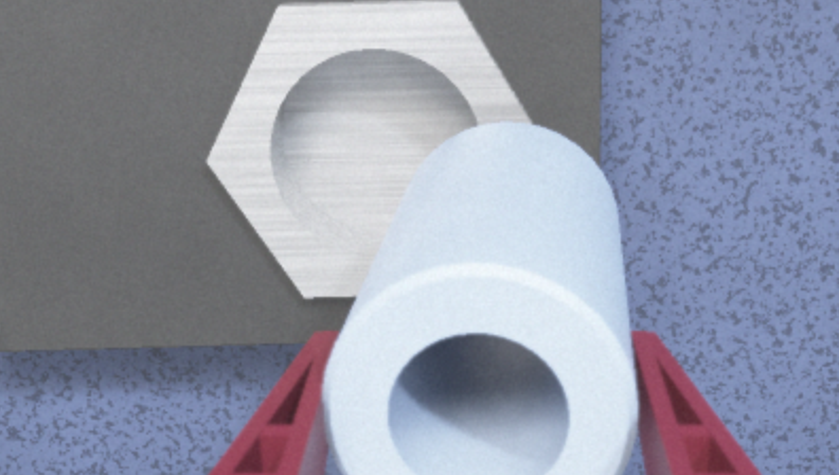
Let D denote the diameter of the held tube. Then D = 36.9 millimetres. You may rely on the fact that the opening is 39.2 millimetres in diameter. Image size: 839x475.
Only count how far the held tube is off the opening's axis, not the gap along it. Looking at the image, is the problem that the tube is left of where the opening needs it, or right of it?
It's right of it.
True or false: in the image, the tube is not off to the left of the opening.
True
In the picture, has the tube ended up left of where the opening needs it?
No
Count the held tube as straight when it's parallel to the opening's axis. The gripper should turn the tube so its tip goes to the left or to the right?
So the tip goes to the left.
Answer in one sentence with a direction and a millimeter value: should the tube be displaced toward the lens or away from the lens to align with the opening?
It should be displaced 3.2 mm toward the lens.
